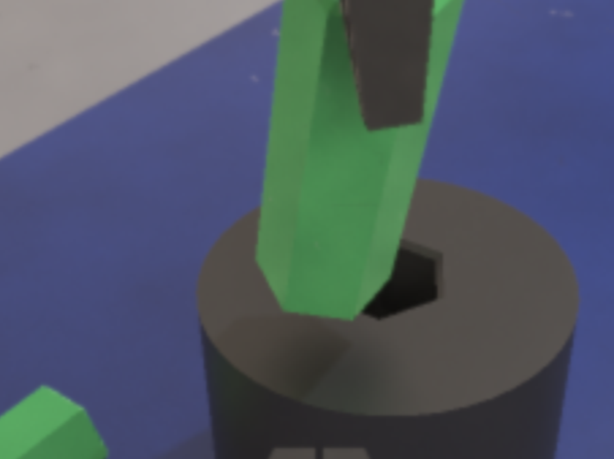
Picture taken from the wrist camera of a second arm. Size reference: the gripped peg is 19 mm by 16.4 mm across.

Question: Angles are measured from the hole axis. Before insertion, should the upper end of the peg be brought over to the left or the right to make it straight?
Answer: left

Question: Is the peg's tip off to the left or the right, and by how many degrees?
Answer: The left, 8°

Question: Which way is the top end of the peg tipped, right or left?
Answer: It's tipped right.

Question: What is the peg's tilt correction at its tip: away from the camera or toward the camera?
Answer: The tip needs 15° toward the camera.

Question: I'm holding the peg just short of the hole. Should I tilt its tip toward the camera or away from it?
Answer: Toward the camera.

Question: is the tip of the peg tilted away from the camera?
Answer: yes

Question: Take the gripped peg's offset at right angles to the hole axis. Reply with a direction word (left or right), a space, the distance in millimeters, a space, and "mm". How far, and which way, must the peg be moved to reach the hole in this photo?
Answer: right 9 mm

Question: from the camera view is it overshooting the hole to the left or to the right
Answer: to the left

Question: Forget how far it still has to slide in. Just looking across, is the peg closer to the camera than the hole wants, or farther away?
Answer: closer

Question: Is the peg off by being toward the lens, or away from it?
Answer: Toward the lens, 11 mm.
